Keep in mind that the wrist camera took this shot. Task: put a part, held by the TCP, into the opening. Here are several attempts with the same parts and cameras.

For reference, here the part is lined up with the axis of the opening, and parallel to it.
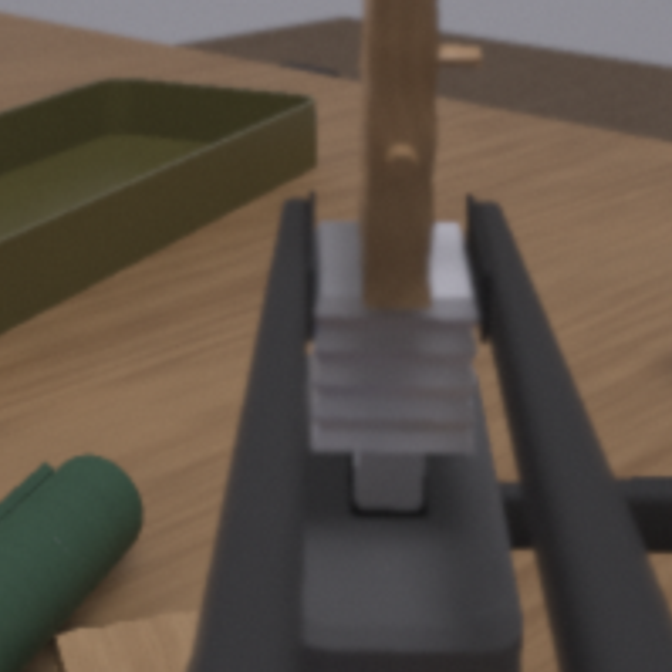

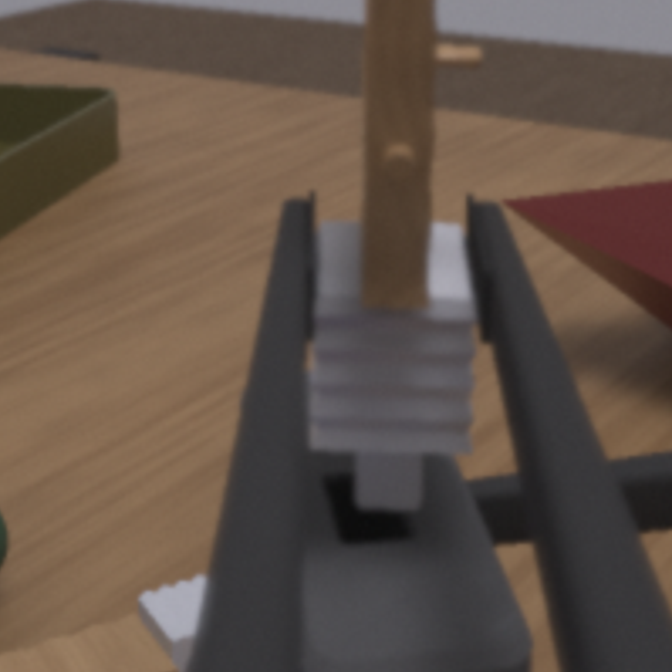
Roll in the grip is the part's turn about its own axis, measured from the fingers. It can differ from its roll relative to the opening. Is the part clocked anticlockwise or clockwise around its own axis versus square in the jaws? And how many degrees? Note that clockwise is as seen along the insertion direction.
1° clockwise

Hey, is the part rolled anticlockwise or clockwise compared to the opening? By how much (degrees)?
11° clockwise

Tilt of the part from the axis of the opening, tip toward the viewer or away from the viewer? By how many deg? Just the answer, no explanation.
1° toward
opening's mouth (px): [367, 506]
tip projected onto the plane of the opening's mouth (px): [386, 504]

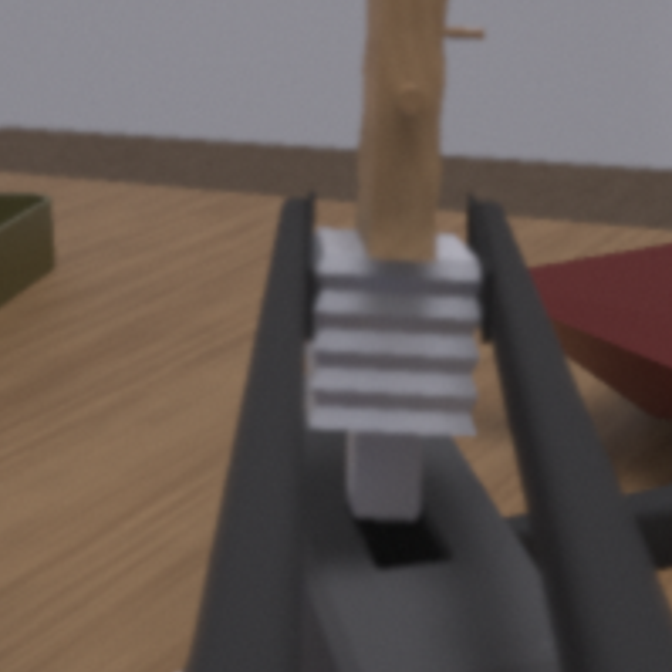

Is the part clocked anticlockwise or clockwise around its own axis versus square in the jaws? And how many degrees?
2° anticlockwise

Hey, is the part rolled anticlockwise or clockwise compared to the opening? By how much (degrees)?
12° clockwise

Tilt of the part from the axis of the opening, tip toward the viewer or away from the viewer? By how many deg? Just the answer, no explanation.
14° toward
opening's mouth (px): [398, 531]
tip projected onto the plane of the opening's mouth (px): [380, 534]

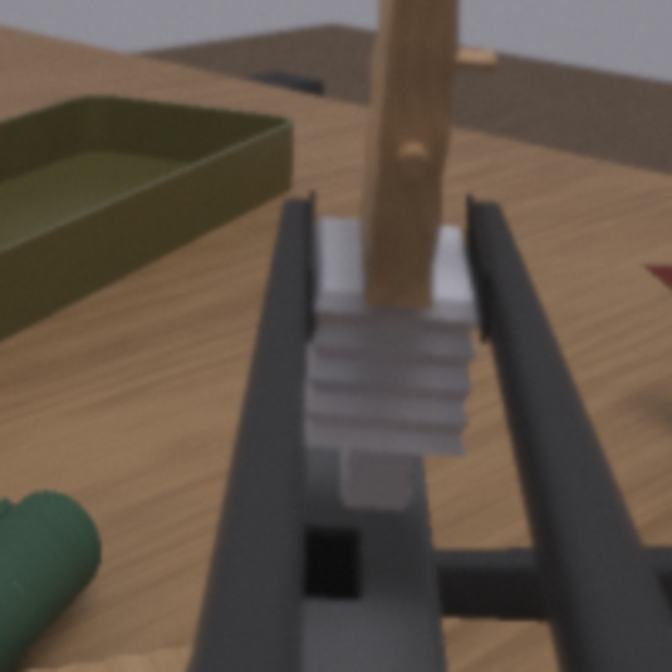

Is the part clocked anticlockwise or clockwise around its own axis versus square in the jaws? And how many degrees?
0°

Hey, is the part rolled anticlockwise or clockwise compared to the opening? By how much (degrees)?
0°

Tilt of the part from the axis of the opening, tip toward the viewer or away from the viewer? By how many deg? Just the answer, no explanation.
0°
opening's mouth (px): [323, 561]
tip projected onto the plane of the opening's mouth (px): [370, 553]
